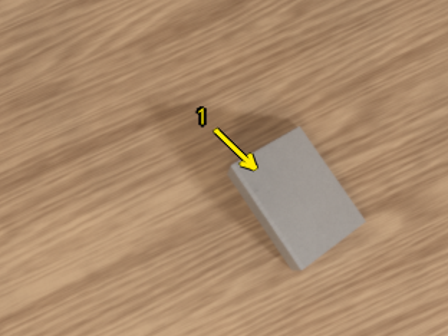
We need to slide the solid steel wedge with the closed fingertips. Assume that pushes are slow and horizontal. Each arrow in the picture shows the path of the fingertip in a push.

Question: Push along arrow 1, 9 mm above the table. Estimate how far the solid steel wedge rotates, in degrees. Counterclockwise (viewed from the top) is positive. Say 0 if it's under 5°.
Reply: 0
